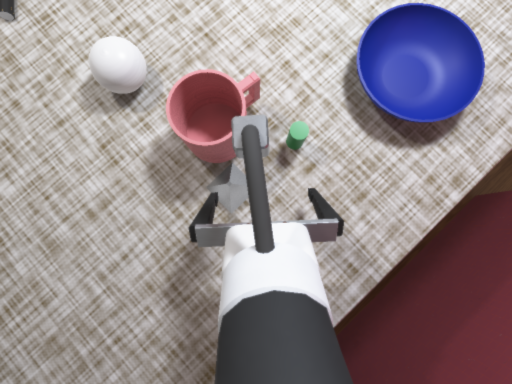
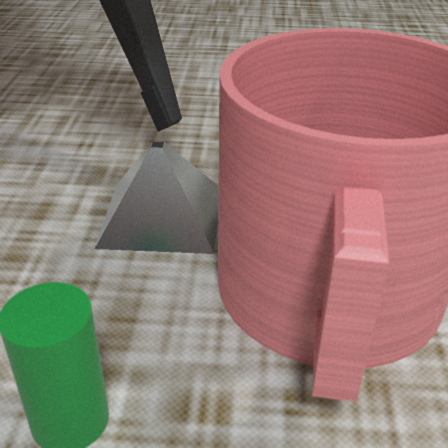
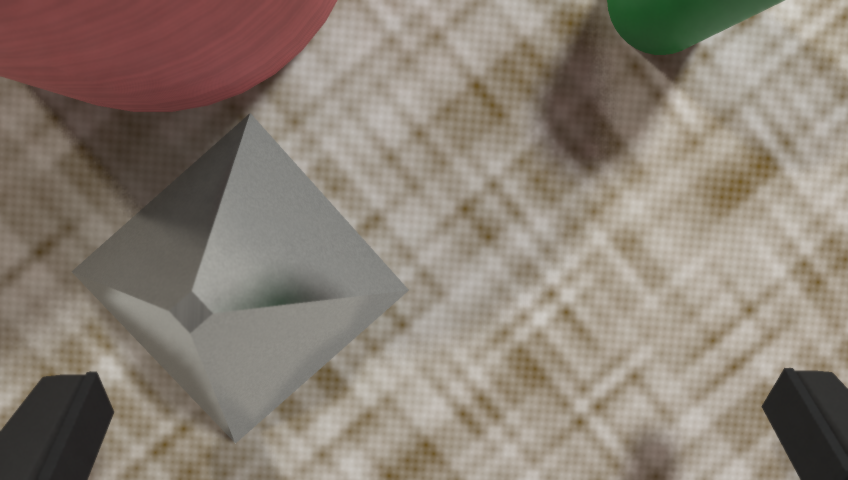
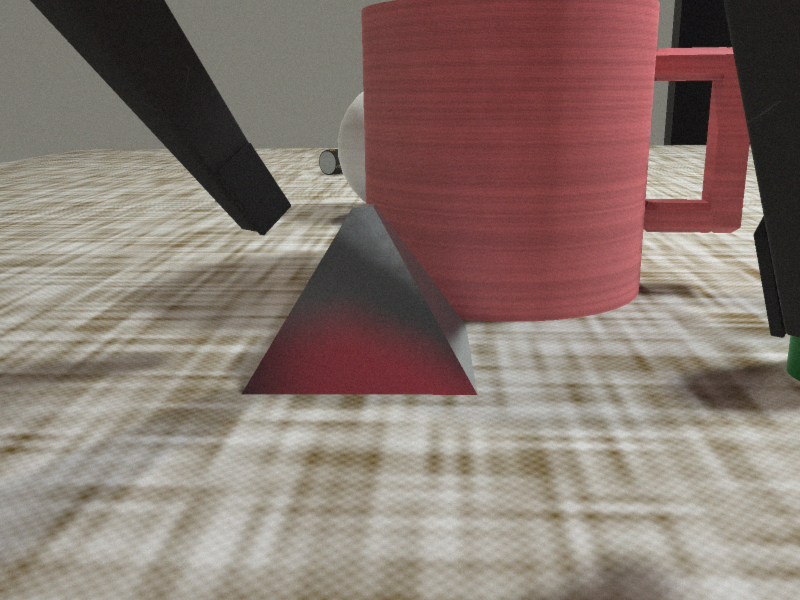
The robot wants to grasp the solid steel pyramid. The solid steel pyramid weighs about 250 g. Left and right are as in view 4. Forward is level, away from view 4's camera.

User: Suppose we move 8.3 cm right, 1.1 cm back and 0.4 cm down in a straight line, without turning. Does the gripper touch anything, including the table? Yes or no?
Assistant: Yes
